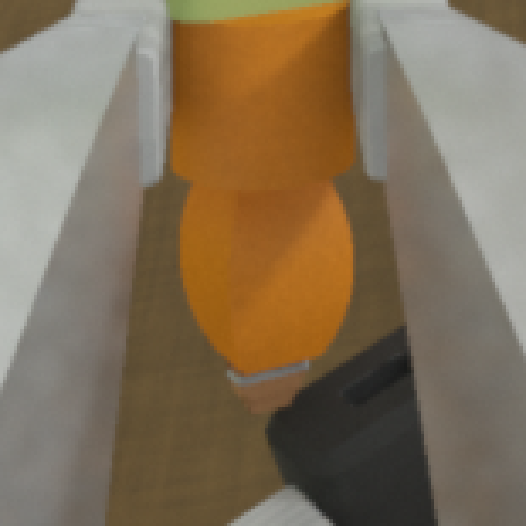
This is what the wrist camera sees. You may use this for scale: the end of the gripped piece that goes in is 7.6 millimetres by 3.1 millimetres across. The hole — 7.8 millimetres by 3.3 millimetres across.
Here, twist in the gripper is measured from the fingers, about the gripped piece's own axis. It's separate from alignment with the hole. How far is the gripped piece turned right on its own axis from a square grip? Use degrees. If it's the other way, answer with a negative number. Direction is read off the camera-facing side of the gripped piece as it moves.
27

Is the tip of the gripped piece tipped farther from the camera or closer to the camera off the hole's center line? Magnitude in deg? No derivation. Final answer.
Closer, 6°

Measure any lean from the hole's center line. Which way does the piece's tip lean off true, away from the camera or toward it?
Toward

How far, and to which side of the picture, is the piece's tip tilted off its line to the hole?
18° to the left

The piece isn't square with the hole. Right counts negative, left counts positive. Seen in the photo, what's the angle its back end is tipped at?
-18°

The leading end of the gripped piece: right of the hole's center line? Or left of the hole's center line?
Left

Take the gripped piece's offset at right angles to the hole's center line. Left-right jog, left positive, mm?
-10.8 mm

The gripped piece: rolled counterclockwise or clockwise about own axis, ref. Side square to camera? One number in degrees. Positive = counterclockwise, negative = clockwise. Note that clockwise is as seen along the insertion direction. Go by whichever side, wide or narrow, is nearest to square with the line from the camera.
27

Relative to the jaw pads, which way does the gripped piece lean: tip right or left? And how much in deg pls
0°
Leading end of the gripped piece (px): (268, 405)
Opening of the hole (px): (380, 378)
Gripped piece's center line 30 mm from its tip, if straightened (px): (167, 132)
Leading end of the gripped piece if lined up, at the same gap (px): (377, 371)
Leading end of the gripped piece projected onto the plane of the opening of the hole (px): (271, 413)
